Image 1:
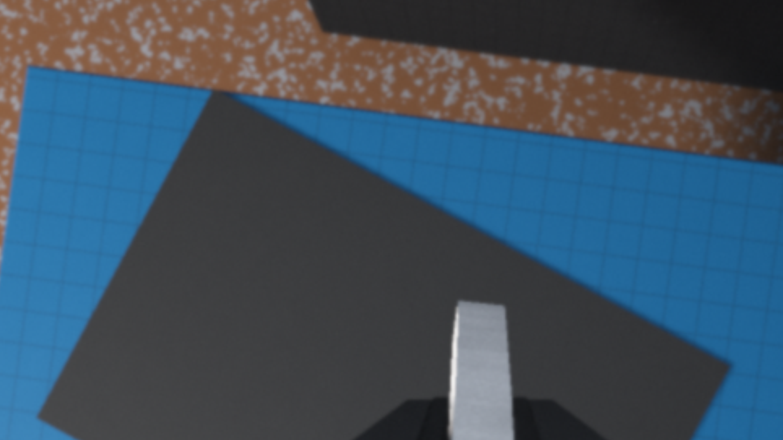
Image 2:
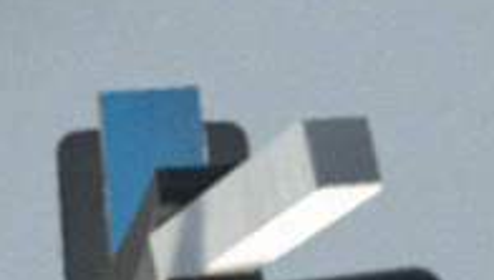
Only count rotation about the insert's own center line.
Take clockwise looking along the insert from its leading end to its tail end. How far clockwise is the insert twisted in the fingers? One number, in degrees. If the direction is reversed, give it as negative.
-7
